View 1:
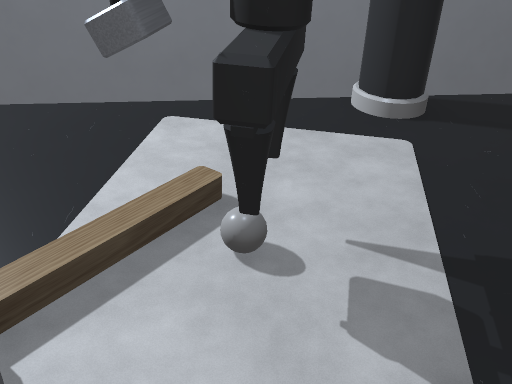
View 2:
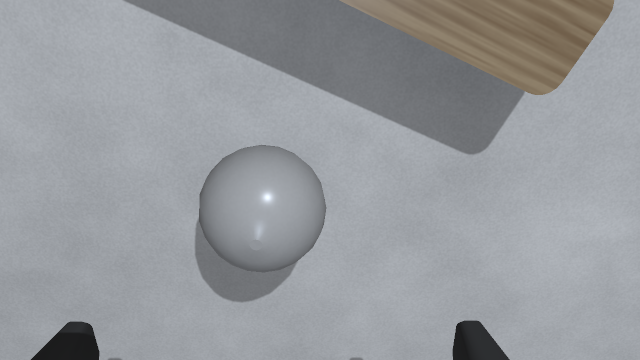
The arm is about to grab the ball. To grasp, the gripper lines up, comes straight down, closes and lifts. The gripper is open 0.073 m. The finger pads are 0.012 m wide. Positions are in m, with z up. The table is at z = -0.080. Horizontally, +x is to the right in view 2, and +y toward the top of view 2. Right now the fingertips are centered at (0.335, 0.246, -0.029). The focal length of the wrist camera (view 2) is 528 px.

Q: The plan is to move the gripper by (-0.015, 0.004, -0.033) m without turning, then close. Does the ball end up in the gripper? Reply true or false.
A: true

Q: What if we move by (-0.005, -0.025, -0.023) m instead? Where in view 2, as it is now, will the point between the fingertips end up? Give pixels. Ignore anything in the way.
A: (268, 346)

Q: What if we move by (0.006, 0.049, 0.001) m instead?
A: (298, 116)
